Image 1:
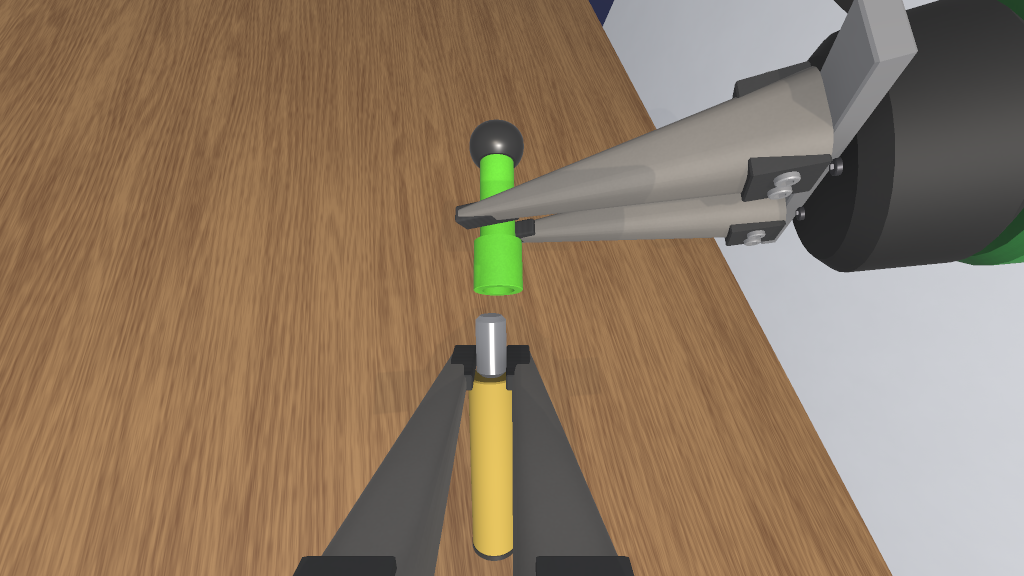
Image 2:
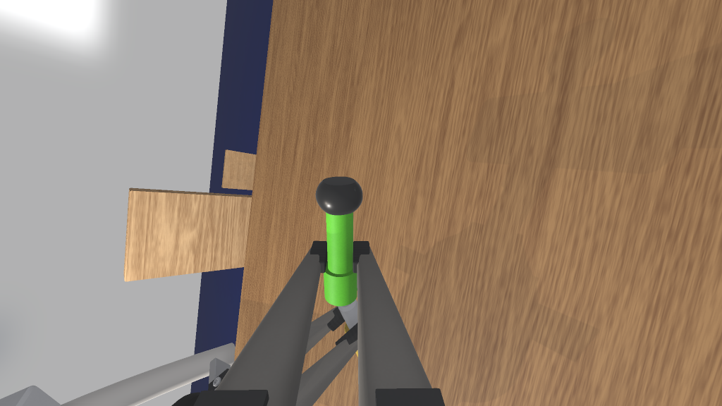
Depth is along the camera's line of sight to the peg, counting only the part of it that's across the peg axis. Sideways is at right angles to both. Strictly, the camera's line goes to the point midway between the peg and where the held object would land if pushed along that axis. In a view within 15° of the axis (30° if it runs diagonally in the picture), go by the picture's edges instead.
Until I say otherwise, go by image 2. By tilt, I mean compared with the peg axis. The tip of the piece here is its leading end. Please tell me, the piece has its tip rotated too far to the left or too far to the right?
Too far to the left.
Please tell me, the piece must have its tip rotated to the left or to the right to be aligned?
To the right.
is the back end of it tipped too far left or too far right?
right
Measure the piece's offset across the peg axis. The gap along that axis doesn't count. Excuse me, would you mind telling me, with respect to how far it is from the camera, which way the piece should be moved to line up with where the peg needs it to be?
Farther from the camera
